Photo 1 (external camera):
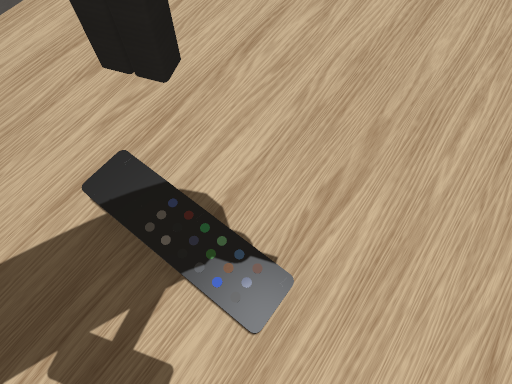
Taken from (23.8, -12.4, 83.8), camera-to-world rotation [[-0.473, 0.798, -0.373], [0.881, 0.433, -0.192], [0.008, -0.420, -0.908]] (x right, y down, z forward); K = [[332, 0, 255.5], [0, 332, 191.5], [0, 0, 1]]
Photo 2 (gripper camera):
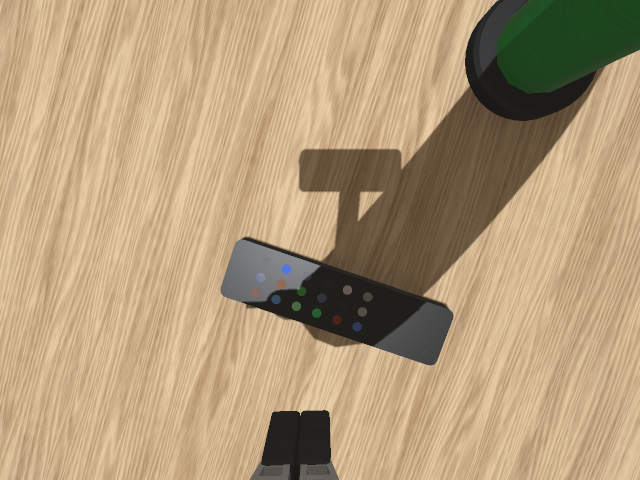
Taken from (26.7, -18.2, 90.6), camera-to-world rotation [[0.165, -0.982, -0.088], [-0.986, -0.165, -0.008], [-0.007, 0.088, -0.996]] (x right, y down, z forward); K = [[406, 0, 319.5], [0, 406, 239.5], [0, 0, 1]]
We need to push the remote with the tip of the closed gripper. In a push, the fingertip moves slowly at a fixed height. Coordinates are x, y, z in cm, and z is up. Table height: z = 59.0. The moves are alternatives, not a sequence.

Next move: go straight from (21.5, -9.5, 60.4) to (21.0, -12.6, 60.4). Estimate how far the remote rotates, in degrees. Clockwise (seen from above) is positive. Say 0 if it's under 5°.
0

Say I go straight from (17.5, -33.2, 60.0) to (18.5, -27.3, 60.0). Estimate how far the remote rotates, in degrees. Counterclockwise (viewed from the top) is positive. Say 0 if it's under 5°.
0

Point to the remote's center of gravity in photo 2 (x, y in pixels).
(336, 300)

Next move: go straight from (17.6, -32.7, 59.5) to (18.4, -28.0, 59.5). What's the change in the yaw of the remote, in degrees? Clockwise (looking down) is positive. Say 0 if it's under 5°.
0

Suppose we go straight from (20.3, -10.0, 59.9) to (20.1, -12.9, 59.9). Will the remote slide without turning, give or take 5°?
Yes.

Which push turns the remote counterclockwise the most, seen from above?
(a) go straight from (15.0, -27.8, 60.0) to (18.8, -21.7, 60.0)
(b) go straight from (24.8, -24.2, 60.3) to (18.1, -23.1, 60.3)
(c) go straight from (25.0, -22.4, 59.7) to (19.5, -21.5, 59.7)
(a)
